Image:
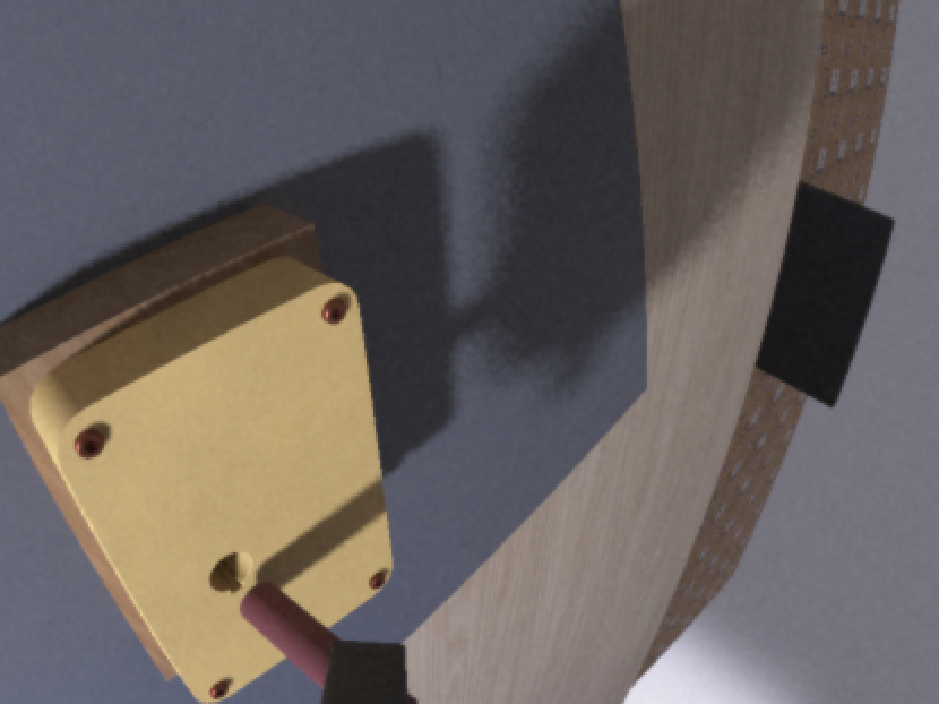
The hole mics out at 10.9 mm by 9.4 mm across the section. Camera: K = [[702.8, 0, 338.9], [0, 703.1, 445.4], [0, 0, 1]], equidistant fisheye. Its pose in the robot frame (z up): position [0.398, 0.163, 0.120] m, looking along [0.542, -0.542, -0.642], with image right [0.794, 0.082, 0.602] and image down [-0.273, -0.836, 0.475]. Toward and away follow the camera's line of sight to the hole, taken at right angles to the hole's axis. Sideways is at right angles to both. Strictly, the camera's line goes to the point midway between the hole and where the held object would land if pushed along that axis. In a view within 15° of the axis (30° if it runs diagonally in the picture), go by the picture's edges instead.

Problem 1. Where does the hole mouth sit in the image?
x=231, y=572
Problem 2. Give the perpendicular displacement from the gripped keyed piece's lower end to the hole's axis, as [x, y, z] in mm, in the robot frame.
[-4.0, 6.8, 0.0]
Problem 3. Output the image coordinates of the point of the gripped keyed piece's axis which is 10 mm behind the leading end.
x=289, y=628
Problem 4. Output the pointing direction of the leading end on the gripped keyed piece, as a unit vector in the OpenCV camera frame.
[-0.66, -0.39, 0.64]
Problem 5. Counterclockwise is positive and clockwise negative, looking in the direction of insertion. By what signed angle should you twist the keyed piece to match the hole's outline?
+12°
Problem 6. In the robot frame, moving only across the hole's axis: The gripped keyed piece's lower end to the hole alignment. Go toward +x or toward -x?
-x
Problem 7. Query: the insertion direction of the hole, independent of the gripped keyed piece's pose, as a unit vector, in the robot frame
[0.00, 0.00, -1.00]
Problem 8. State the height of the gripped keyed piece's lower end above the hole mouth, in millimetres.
4
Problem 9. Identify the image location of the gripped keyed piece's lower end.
x=258, y=600
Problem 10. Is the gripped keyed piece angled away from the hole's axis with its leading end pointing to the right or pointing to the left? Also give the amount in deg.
6° left
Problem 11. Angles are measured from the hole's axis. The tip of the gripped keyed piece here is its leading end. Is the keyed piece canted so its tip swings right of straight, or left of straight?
Left
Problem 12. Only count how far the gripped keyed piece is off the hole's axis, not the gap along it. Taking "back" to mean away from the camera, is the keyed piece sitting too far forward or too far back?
too far back
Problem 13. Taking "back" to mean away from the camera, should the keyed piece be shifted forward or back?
forward
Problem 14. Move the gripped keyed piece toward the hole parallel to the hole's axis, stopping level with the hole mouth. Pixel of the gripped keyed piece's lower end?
x=248, y=589
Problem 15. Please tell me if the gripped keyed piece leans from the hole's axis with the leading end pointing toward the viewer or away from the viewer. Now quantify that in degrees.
2° away
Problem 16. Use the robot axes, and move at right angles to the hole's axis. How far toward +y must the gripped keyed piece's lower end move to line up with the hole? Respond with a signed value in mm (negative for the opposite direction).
7
